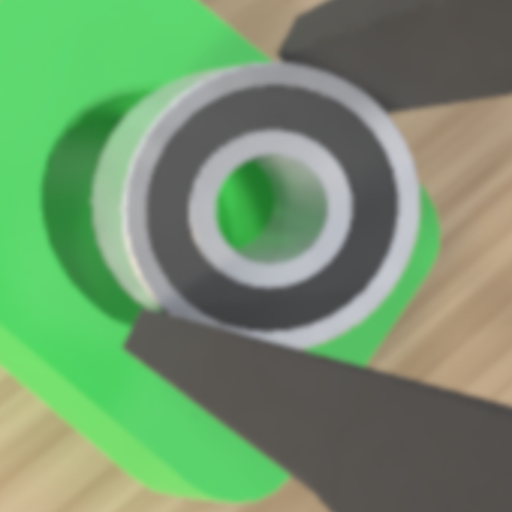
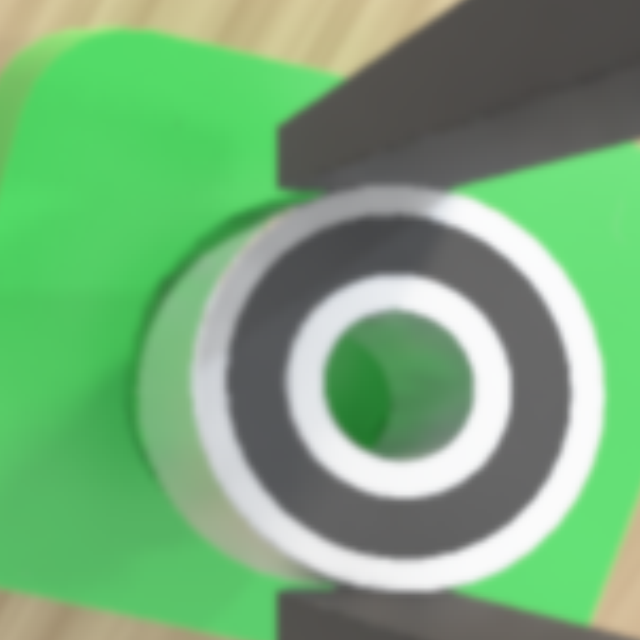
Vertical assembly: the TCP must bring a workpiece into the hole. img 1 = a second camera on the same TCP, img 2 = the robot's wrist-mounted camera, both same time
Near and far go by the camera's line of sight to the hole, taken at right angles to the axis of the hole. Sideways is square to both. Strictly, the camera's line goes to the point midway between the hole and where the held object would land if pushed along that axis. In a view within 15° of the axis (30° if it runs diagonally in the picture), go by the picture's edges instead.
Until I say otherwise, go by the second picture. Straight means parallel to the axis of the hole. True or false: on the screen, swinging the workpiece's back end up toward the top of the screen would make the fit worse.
True

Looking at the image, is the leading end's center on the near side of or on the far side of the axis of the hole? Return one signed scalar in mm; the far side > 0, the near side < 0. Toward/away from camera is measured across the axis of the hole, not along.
-2.9
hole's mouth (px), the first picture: (166, 207)
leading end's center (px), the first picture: (224, 201)
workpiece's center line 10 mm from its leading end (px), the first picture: (252, 206)
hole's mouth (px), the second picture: (307, 375)
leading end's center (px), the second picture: (322, 399)
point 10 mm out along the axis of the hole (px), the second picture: (347, 396)
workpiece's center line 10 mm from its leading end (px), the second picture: (367, 391)
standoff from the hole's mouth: 11.7 mm
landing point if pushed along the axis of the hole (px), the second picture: (276, 374)
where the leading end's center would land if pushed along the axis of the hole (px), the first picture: (185, 217)
